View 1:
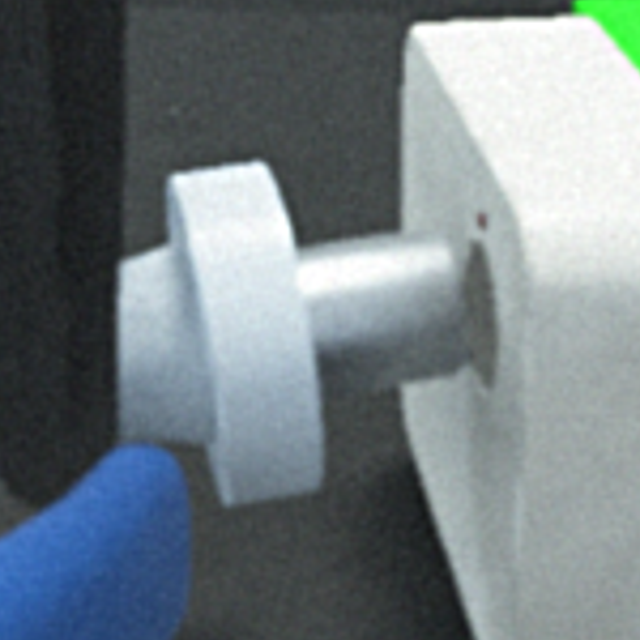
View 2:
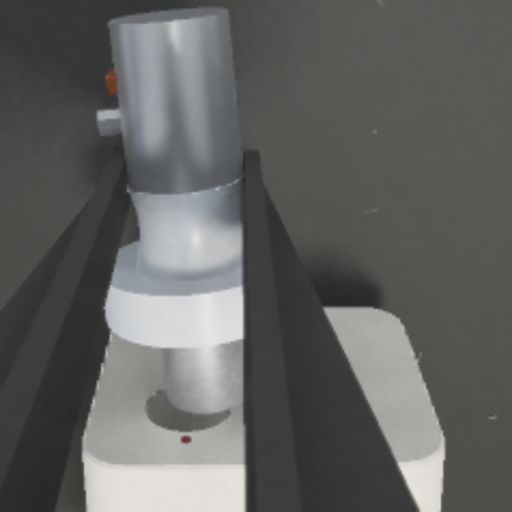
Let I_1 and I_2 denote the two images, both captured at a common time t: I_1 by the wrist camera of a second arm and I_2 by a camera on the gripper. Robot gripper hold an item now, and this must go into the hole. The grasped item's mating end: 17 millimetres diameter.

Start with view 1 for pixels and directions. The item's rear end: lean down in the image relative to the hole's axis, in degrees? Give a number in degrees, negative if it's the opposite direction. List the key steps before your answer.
Tip at (447, 301)
30 mm back along its center line: (184, 345)
If it were straight, that would be at (181, 320)
The difference has a component of 24.4 px down in the image
At about 9.11 px/mm, that's 24.4 / 9.11 = 2.7 mm
Its rear end leans asin(2.7 / 30) = 5° that way, so its tip points up in the image
So: 5

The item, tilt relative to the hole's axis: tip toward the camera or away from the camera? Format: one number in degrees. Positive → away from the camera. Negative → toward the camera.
2

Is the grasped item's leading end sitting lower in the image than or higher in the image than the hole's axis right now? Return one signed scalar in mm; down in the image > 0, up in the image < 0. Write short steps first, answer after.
Tip at (447, 301), hole at (480, 315)
Gap along the axis ≈ 2.8 mm
Pushed straight in, it lands at (472, 299)
Its miss has a component of 17.1 px up in the image
Scale that way ≈ 8.86 px/mm
Offset = 17.1 / 8.86 = 1.9 mm
So: -1.9

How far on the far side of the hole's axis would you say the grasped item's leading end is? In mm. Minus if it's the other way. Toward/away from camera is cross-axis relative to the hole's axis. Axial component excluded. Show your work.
View 1: tip at (447, 301), hole at (480, 315)
View 2: tip at (209, 393), hole at (188, 406)
Let g be the gap along the axis, d the offset away from view 1's camera, and s the offset downward in view 1
s ≈ -1.9 mm
In view 1 it looks 3.6 mm out along the axis: 0.98 g + 0.21 d = 3.6
In view 2 it looks 4.3 mm across the axis (right is positive): 0.91 d - 0.42 s = 4.3
Solving: g = 2.8 mm, d = 3.8 mm
So: 3.8
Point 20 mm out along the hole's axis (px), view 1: (302, 329)
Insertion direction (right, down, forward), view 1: [0.98, -0.08, 0.20]
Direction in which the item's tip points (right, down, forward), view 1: [0.96, -0.17, 0.23]
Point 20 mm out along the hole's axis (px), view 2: (185, 316)
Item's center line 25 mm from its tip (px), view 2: (197, 275)
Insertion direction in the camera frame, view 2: [0.02, 0.95, 0.31]
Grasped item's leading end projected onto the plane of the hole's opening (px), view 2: (210, 405)

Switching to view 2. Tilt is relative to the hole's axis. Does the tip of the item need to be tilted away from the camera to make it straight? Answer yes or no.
yes
